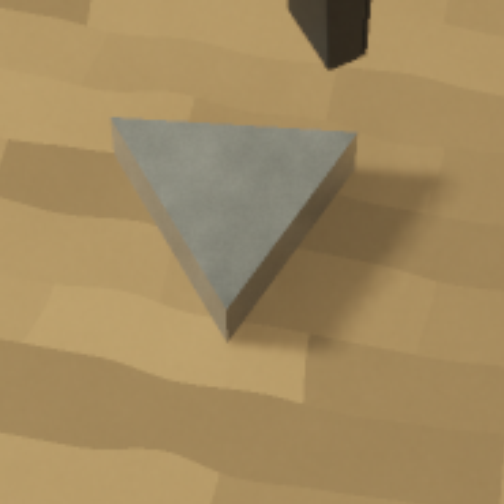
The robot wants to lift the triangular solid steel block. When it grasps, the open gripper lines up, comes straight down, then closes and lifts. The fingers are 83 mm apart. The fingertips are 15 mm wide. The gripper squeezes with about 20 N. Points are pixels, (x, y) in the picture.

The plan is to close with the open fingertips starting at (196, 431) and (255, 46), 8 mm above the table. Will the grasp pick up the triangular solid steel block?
Yes
